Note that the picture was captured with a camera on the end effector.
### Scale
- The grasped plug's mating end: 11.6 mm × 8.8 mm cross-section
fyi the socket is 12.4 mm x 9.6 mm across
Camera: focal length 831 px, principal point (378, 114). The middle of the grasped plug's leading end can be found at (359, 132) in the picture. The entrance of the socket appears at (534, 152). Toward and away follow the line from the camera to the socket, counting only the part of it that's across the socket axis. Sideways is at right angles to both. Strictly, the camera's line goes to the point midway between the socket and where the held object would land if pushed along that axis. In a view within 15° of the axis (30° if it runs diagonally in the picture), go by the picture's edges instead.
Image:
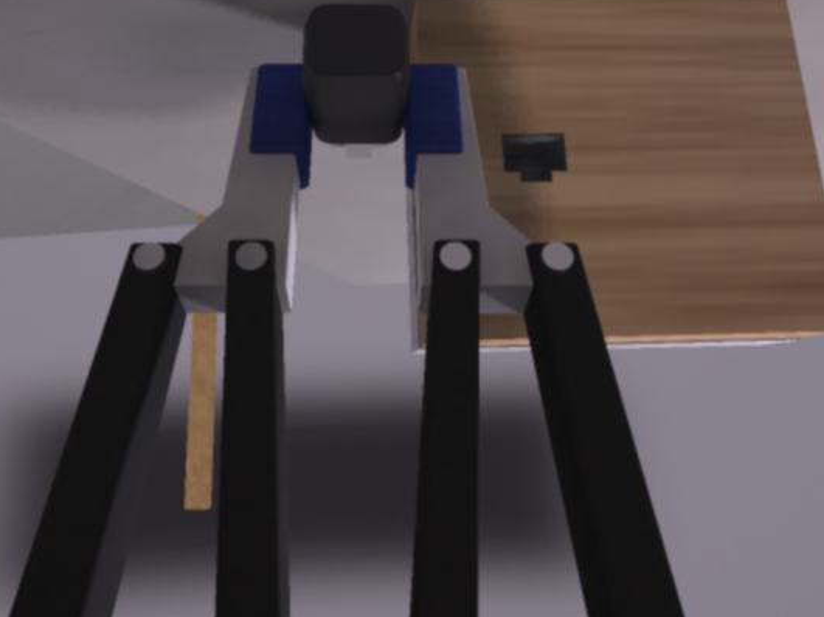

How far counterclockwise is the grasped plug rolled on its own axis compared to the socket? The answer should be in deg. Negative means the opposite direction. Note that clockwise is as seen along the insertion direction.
-1
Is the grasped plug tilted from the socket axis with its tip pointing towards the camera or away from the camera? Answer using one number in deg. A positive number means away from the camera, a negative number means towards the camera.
2
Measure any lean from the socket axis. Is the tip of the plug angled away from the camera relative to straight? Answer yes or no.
yes
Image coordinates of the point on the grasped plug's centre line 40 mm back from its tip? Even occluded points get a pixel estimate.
(356, 62)
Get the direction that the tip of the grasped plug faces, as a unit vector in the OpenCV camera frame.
[-0.01, 0.30, 0.95]
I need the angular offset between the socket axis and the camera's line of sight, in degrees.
20 degrees
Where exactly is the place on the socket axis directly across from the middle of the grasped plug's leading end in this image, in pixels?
(536, 149)
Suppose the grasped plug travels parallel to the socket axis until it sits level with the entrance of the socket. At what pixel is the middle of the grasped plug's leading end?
(359, 135)
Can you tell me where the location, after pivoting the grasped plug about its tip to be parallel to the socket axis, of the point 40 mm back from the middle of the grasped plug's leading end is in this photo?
(364, 58)
